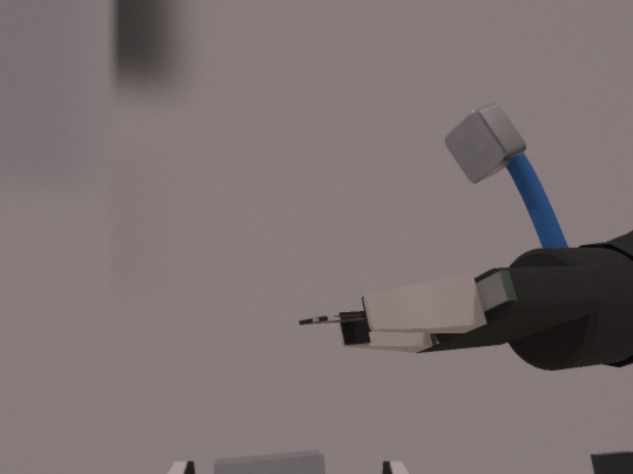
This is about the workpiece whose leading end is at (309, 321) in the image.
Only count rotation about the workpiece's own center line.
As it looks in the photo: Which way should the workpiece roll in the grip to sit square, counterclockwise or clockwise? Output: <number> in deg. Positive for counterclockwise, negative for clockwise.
12
